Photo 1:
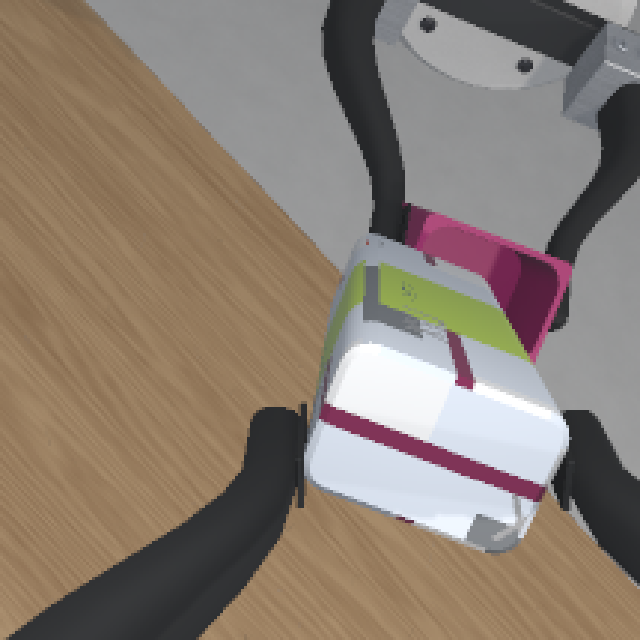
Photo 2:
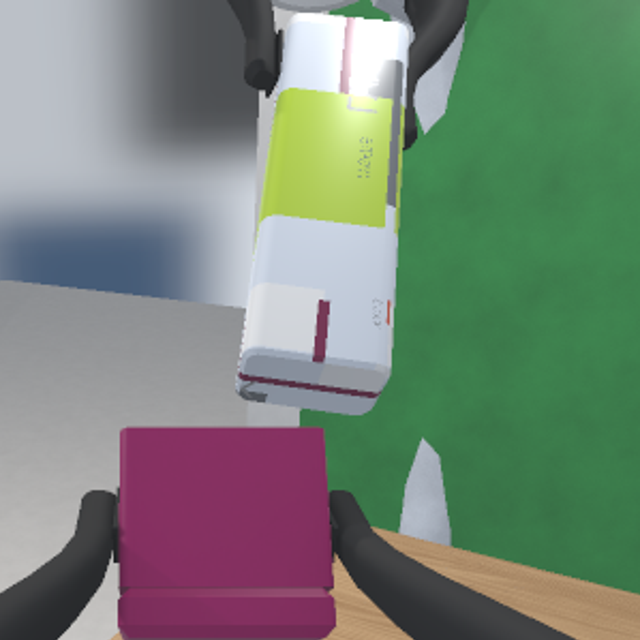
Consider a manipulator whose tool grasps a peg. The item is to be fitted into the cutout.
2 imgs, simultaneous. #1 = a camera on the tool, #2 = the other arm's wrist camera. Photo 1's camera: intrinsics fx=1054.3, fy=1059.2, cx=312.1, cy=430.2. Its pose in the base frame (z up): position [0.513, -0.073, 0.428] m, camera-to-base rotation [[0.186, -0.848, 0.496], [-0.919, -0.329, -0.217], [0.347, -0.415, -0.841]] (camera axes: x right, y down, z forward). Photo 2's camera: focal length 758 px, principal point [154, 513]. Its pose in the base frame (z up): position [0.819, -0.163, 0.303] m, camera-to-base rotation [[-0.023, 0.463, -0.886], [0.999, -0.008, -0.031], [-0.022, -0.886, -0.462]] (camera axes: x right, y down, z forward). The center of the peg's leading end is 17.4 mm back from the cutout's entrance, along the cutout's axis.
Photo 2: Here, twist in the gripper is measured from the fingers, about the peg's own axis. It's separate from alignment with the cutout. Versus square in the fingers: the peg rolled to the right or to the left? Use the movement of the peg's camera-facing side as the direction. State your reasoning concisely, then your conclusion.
Across its tip, its midline runs from [242, 377] to [376, 395]
Square in the fingers, that would run from [249, 365] to [365, 406]
So it's rolled about 21° to the left
So: left
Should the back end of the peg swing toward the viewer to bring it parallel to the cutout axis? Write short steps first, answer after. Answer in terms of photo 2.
Tip at [308, 386]
50 mm back along its center line: [326, 208]
If it were straight, that would be at [297, 192]
The difference has a component of 16.6 px away from the viewer
At about 2.75 px/mm, that's 16.6 / 2.75 = 6.0 mm
Its back end leans asin(6.0 / 50) = 7° that way, so its tip points toward the viewer
So: yes
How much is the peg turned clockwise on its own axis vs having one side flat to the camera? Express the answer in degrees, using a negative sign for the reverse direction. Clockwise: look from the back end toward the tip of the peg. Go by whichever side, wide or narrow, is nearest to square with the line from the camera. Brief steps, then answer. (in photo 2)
Across its tip, its midline runs from [242, 377] to [376, 395]
Square to the camera, that would run from [242, 382] to [378, 390]
So it's rolled about 8° anticlockwise
So: -8
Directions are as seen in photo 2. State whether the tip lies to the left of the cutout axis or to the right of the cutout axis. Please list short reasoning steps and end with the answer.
Tip at [308, 386], cutout at [216, 453]
Gap along the axis ≈ 17.4 mm
Pushed straight in, it lands at [313, 461]
Its miss has a component of 96.0 px to the right
Scale that way ≈ 4.82 px/mm
Offset = 96.0 / 4.82 = 19.9 mm
So: right
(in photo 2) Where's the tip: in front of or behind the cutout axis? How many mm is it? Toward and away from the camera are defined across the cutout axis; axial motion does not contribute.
8.4 mm behind
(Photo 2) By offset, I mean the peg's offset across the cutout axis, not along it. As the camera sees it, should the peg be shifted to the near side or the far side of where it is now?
the near side
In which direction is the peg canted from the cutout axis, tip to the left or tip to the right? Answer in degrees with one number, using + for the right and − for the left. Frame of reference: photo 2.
-8
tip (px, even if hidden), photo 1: [409, 298]
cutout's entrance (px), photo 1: [480, 295]
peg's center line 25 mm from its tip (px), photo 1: [413, 323]
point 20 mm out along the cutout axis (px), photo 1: [505, 309]
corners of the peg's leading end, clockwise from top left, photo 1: [363, 233], [487, 282], [452, 361], [332, 314]
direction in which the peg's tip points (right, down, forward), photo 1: [0.06, -0.31, 0.95]
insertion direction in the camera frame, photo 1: [-0.13, -0.27, 0.95]
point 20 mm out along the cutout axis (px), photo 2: [214, 364]
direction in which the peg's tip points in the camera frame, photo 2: [-0.16, 0.92, -0.36]
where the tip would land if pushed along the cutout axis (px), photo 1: [393, 287]
